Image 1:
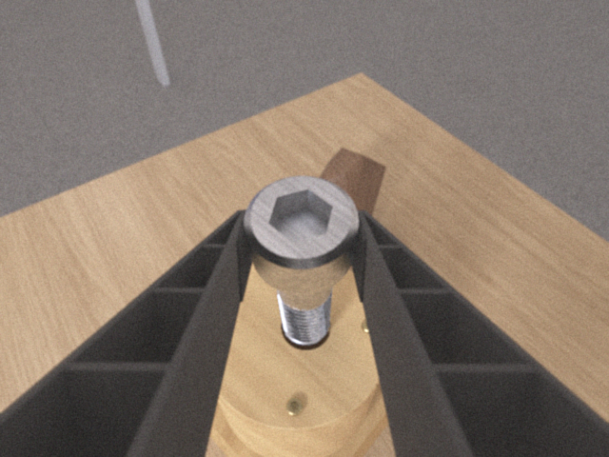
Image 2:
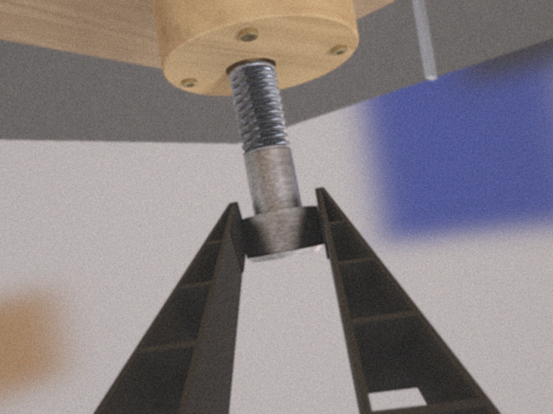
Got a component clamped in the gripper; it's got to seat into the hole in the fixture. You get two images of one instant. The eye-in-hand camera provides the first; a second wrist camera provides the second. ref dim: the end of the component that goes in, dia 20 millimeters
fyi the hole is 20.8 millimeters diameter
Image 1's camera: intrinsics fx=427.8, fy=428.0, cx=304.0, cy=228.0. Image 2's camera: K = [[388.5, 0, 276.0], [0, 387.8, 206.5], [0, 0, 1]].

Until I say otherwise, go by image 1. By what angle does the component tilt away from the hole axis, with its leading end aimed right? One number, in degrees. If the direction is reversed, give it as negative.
1
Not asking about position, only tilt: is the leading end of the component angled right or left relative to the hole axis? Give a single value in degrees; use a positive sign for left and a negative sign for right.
-1
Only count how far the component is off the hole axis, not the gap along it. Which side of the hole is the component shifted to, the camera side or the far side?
The far side, 1 mm.
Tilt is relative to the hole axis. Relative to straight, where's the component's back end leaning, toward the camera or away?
It's leaning toward the camera.
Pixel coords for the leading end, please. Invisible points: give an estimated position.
(305, 322)
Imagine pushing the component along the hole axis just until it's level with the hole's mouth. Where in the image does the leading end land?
(305, 323)
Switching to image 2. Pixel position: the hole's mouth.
(250, 68)
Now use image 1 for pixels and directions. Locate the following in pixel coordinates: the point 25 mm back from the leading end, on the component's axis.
(304, 296)
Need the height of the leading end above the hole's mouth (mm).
1
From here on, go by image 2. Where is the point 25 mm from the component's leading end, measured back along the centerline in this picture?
(263, 130)
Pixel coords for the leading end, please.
(252, 71)
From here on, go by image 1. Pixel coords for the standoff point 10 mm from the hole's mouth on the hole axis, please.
(306, 315)
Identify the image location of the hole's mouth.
(305, 326)
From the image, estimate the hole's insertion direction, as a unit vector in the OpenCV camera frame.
[-0.01, 0.64, 0.77]
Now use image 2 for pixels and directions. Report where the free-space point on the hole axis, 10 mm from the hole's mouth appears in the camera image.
(255, 92)
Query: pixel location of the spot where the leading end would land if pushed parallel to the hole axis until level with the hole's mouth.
(251, 69)
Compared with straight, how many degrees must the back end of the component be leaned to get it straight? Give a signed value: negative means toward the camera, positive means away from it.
+6°
